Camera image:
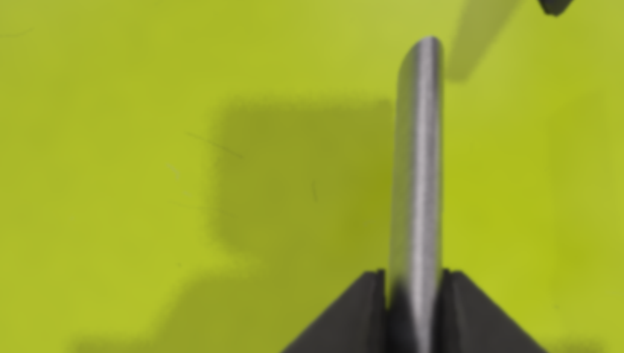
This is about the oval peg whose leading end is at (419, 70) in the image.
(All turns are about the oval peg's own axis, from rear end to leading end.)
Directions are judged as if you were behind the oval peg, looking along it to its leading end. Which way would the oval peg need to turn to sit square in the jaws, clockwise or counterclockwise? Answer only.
Counterclockwise
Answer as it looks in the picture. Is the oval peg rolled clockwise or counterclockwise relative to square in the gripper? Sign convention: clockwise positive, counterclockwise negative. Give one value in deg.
15
